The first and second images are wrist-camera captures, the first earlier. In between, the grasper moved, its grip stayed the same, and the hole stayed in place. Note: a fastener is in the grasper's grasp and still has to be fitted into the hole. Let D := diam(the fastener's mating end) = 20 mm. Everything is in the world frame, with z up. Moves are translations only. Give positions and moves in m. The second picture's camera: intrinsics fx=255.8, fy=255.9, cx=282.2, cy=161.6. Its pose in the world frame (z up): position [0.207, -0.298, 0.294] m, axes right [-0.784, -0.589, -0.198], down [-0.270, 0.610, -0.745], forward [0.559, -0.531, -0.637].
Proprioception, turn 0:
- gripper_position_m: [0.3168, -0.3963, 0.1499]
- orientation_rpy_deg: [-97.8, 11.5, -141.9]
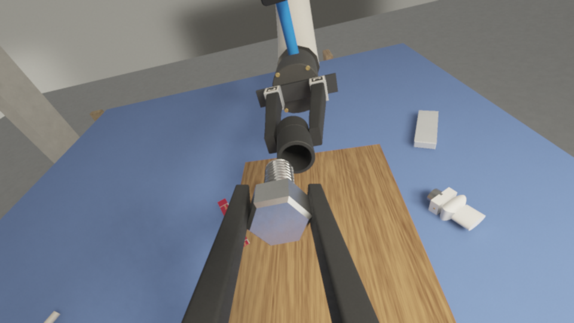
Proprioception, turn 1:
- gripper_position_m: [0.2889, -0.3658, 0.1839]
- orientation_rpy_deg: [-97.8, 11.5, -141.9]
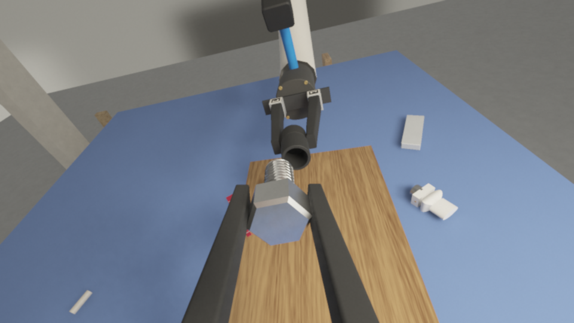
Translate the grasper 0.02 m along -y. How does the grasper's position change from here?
[0.0000, -0.0200, 0.0000]
